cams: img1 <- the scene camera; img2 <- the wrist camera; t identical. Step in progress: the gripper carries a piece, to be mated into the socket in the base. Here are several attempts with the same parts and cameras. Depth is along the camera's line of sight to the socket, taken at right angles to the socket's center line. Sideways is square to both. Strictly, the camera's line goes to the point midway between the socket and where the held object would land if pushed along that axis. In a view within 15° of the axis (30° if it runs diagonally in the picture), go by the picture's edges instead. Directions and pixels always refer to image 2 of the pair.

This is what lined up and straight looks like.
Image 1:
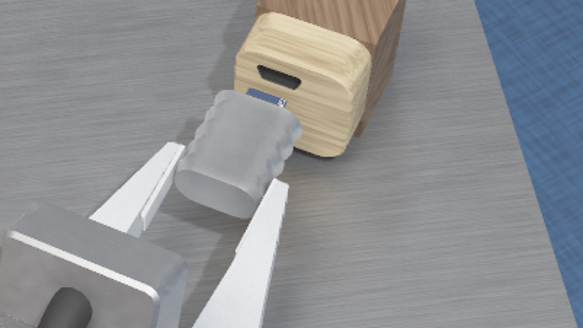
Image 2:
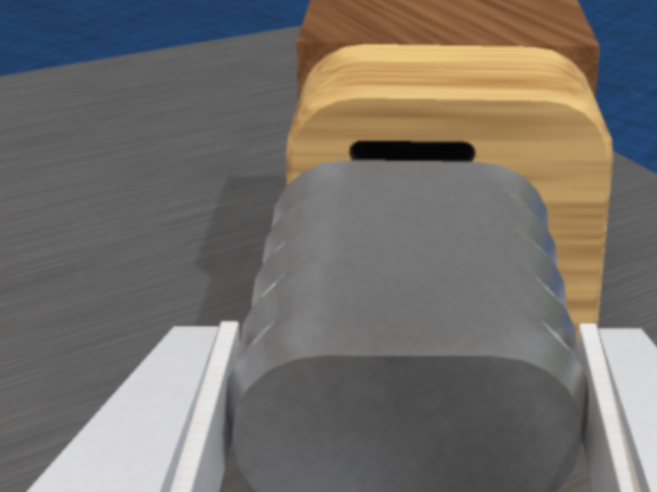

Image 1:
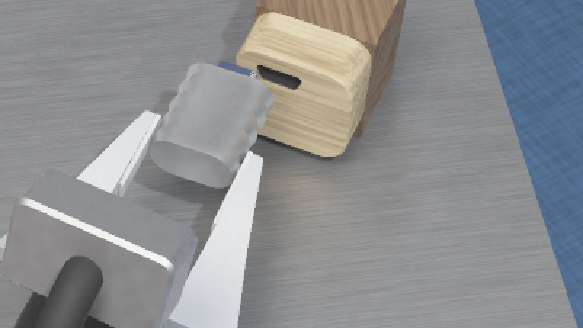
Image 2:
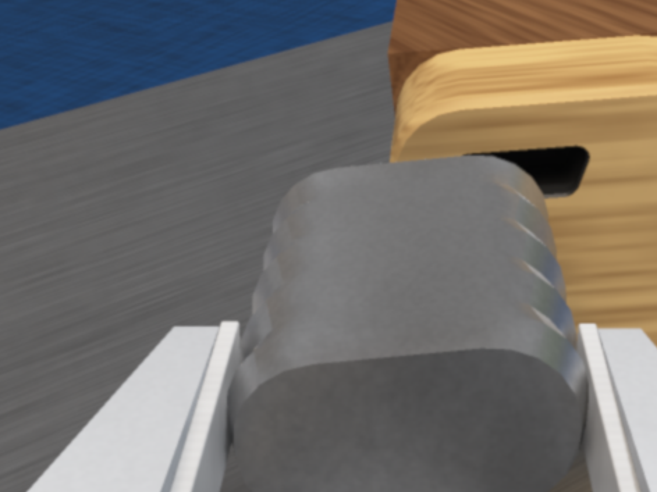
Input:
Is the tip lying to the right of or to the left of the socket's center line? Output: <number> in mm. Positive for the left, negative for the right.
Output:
17

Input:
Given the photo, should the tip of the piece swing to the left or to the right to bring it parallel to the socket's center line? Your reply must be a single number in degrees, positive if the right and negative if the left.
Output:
1.9

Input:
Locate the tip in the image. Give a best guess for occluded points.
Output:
[411, 198]

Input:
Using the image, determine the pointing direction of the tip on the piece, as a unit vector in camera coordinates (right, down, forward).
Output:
[-0.03, -0.37, 0.93]

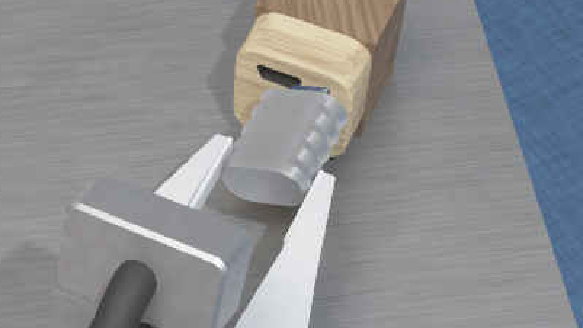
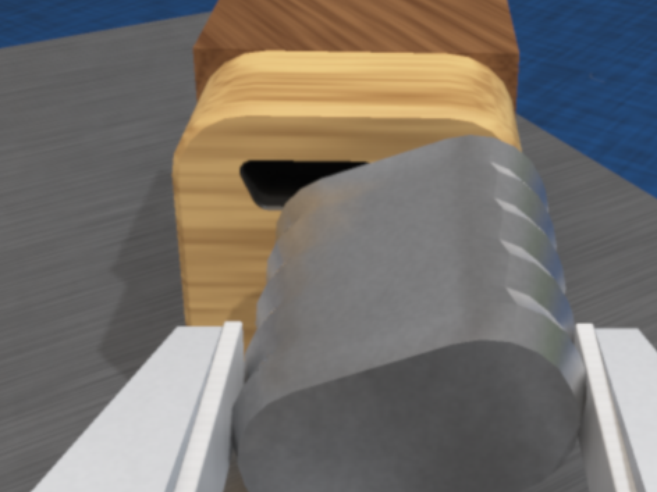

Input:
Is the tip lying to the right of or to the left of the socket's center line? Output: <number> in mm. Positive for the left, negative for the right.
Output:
-15

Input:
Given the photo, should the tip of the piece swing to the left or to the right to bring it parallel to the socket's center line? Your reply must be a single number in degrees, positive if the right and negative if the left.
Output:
0.0

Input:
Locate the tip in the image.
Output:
[412, 188]

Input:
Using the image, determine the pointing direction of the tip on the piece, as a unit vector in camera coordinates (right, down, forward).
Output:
[-0.03, -0.41, 0.91]

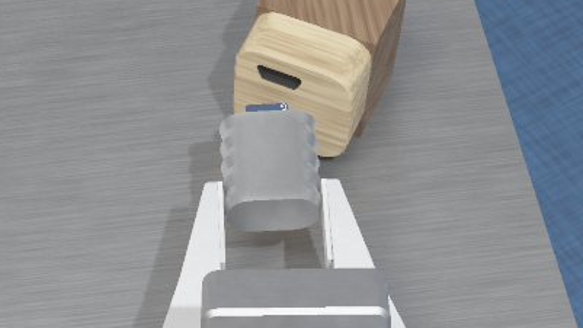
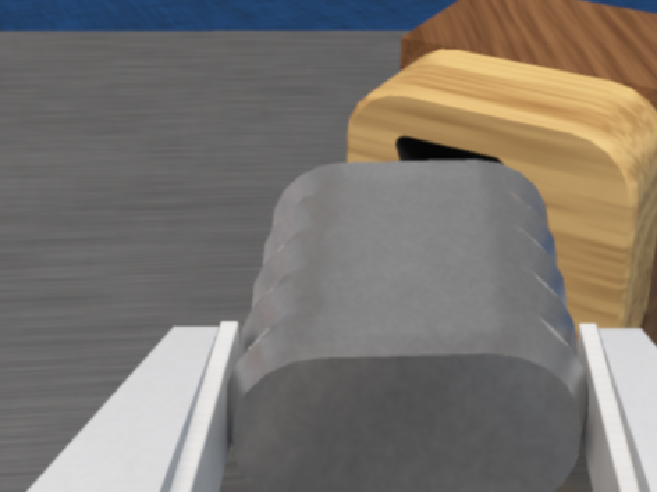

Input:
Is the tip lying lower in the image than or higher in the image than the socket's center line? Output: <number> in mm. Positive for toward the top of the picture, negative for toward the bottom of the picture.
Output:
1

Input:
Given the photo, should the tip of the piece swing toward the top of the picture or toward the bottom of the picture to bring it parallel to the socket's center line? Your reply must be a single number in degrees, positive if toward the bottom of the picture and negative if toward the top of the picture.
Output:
19.3

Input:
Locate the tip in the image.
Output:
[411, 198]

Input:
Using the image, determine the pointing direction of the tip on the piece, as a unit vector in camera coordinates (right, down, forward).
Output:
[-0.03, -0.37, 0.93]
